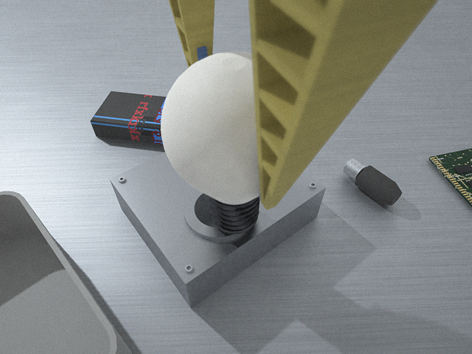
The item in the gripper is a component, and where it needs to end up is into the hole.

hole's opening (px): (218, 207)
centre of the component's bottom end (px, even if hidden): (234, 214)
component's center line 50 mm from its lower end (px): (234, 145)
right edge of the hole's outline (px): (242, 206)
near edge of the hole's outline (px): (218, 227)
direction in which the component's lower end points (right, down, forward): [0.00, 0.66, 0.75]
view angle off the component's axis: 35 deg
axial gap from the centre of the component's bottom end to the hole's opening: 1 mm
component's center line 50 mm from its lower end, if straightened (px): (235, 144)
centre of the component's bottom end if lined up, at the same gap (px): (218, 205)
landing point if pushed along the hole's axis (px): (234, 216)
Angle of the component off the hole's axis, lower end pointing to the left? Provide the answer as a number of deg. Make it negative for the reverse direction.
0
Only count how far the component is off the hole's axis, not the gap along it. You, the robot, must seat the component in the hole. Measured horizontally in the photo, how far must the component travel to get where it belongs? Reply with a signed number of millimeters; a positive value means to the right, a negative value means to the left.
-8 mm
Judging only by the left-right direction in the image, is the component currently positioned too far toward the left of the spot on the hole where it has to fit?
No
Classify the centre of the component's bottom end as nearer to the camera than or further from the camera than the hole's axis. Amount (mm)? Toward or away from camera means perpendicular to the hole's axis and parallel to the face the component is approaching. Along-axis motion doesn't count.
nearer, 6 mm
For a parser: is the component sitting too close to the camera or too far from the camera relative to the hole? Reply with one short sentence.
It is too close to the camera.
